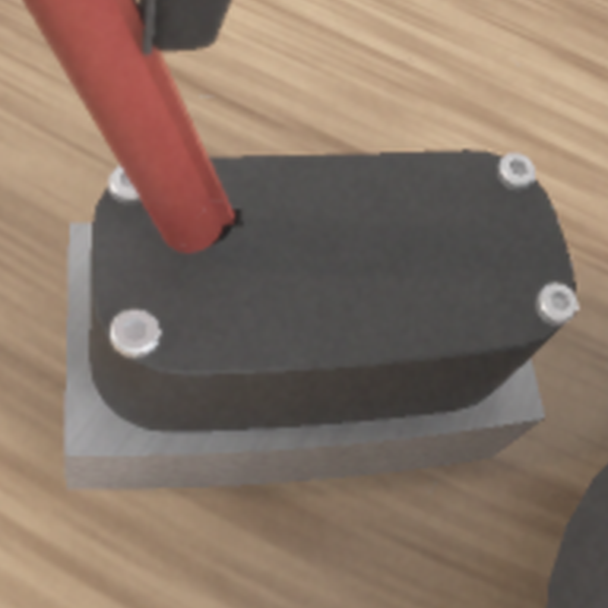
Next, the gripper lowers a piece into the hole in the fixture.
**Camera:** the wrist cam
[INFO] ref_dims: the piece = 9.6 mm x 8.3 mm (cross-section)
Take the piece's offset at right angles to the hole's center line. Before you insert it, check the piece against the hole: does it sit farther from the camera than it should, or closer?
Closer

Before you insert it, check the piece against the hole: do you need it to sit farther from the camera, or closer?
Farther

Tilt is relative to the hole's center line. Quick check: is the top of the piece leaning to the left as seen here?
Yes.
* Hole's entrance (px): [201, 217]
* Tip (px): [192, 224]
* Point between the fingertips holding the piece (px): [65, 37]
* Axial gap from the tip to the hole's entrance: 4.4 mm
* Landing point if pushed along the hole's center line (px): [189, 241]
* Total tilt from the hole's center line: 21°
